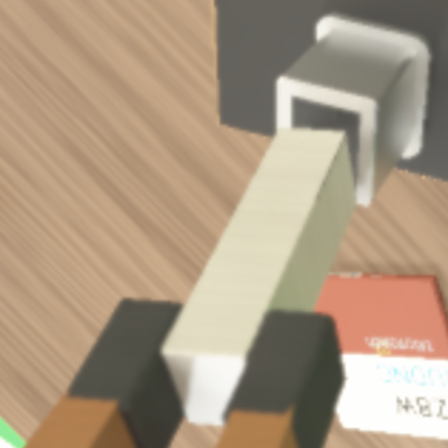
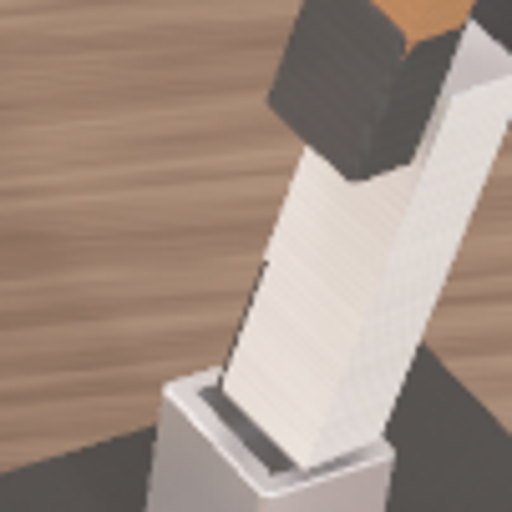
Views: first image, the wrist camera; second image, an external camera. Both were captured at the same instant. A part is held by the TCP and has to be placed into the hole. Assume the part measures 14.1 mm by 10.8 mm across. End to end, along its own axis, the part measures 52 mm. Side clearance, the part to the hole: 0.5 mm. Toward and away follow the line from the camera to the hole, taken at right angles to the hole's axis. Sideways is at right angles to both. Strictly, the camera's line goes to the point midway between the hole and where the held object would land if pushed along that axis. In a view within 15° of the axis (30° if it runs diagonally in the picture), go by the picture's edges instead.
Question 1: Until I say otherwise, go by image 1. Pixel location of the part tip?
[320, 164]
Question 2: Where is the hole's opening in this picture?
[325, 144]
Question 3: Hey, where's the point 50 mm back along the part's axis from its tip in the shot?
[220, 381]
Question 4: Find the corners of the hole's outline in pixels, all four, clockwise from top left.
[291, 95], [361, 112], [356, 191], [291, 175]
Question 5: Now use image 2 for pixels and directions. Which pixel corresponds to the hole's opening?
[279, 417]
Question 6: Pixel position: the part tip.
[297, 413]
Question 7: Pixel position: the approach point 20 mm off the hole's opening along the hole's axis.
[304, 270]
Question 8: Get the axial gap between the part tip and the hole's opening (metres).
0.0025 m
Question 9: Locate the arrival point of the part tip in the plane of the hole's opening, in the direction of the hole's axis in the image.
[294, 431]
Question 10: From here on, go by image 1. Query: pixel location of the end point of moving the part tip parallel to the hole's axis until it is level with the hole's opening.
[325, 158]
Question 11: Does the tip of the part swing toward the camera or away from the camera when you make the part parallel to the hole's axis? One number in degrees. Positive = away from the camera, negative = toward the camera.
+3
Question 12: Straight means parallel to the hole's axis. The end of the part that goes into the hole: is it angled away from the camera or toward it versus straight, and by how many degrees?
Toward the camera, 3°
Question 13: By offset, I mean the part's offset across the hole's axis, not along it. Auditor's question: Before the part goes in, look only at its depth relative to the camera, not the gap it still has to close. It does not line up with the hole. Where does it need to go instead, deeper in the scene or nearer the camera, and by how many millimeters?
Nearer the camera, 2.1 mm
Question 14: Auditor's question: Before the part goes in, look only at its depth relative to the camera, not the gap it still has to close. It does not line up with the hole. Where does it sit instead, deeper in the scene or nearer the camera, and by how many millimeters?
Deeper in the scene, 2.1 mm
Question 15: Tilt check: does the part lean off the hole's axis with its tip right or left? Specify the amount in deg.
left, 8 deg
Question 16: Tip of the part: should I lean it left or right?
Right.
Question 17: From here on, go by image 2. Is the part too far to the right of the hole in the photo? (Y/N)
Y
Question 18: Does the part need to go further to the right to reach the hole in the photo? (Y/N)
N
